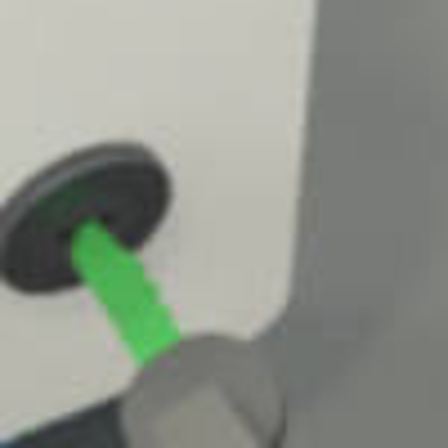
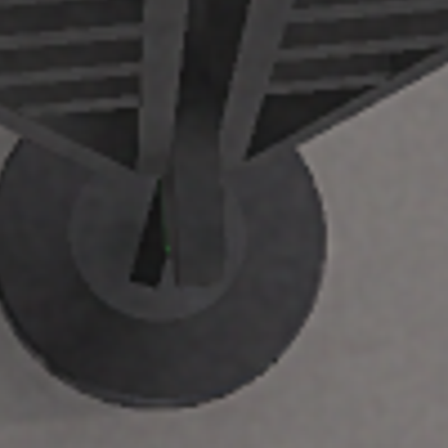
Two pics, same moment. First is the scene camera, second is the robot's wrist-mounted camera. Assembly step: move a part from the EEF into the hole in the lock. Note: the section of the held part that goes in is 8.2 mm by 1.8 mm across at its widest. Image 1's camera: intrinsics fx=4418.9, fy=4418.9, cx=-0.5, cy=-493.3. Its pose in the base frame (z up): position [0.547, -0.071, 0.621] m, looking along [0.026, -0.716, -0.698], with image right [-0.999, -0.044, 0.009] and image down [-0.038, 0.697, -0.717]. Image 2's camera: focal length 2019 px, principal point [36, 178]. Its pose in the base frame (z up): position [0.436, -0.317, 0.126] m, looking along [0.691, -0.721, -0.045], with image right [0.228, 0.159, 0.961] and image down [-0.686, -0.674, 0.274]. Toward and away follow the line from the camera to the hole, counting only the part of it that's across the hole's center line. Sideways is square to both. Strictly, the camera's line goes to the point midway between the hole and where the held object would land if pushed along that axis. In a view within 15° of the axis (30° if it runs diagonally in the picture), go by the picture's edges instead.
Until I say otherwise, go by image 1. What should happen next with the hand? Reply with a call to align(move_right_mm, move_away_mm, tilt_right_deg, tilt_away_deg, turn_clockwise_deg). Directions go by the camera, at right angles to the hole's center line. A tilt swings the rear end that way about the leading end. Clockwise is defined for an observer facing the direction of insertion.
align(-0.4, 1.3, -1, -5, 21)

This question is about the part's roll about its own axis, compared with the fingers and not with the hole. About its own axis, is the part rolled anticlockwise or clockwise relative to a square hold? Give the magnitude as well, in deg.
0°
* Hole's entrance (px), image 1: [85, 228]
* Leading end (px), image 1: [88, 227]
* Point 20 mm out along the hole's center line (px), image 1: [152, 338]
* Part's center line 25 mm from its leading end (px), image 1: [177, 371]
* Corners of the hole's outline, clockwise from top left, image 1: [56, 234], [114, 211], [114, 222], [56, 245]
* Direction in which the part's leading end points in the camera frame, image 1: [-0.46, -0.67, 0.58]
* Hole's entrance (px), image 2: [157, 234]
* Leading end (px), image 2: [174, 235]
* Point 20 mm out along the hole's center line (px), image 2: [183, 165]
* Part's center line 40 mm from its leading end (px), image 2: [187, 85]
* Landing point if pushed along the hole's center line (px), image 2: [173, 238]
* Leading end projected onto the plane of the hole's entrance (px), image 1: [85, 222]
